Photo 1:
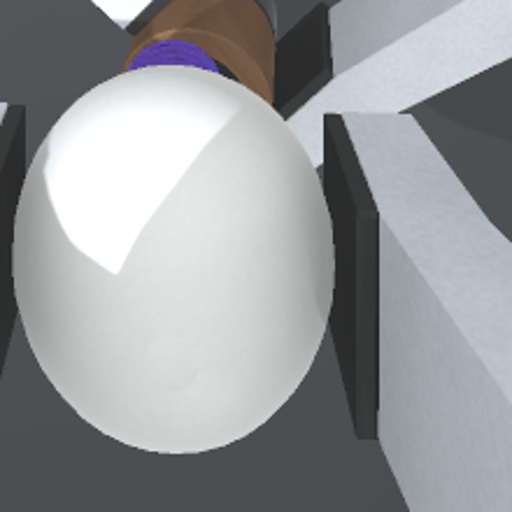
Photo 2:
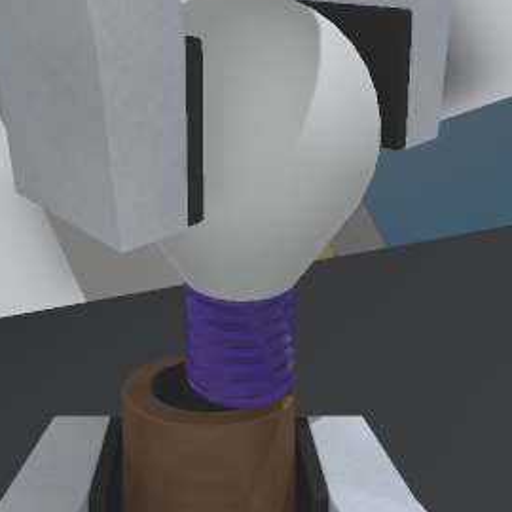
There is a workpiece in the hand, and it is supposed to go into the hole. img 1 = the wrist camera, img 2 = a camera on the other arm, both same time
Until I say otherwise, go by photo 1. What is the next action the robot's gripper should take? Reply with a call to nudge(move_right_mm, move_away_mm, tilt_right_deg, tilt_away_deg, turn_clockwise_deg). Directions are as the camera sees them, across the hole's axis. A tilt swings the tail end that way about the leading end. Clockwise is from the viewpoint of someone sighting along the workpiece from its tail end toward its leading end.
nudge(3.8, 2.9, -6, 10, 0)
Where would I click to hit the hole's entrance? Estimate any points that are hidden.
(193,102)
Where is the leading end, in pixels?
(173,87)
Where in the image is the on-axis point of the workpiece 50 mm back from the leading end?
(171,302)
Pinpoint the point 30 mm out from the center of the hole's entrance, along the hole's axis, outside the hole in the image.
(167,240)
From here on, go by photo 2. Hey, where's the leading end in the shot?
(239,374)
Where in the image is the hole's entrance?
(208,383)
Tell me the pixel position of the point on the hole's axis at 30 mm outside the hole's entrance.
(208,188)
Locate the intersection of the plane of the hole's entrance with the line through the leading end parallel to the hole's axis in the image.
(239,385)
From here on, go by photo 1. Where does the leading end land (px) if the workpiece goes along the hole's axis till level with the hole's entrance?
(174,81)
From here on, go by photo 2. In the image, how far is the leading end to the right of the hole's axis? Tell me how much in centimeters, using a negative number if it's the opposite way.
0.5
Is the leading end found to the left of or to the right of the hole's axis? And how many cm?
Right, 0.5 cm
